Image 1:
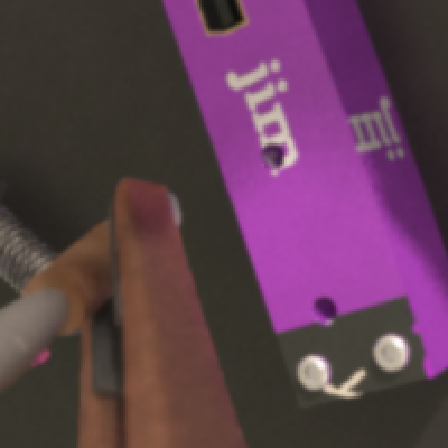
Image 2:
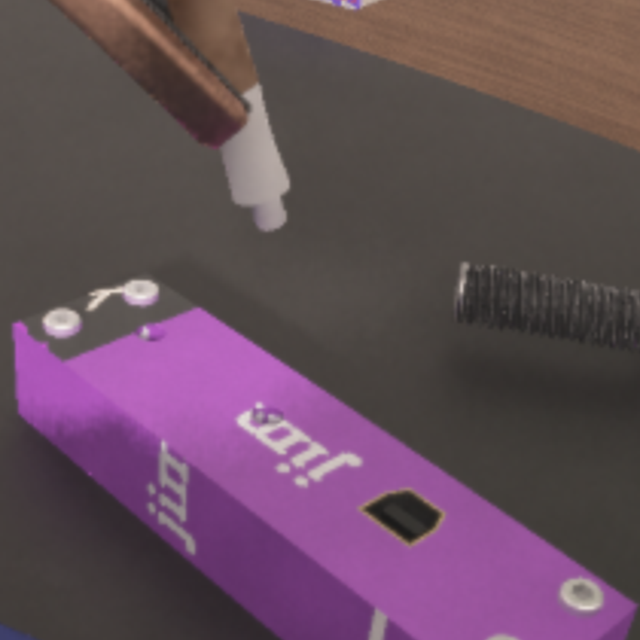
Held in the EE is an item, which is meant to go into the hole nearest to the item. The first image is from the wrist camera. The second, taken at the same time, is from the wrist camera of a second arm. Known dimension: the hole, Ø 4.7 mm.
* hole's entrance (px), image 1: (272, 156)
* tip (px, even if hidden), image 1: (166, 203)
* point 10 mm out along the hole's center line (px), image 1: (238, 164)
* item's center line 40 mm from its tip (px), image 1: (45, 311)
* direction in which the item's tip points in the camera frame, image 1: [0.41, -0.20, 0.89]
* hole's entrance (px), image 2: (267, 415)
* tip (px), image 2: (272, 224)
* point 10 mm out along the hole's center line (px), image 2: (273, 356)
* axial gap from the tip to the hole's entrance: 28.8 mm
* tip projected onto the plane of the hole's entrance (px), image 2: (256, 402)
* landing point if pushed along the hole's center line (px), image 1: (275, 177)
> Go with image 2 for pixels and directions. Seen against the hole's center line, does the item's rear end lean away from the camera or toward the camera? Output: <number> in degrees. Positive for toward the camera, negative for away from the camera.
0
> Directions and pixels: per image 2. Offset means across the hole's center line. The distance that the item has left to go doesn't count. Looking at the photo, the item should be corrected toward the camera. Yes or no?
Yes
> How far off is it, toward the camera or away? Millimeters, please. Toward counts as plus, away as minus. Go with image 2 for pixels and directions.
-3.0 mm
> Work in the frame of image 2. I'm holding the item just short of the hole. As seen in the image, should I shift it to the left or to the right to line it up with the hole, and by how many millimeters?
To the right, 1.7 mm
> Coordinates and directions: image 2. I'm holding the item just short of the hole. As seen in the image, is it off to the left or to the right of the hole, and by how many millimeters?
To the left, 1.7 mm
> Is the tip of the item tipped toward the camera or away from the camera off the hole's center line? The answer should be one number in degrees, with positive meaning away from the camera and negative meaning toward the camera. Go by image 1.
16
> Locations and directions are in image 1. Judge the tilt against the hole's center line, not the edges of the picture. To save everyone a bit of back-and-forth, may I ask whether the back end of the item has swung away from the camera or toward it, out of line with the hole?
Toward
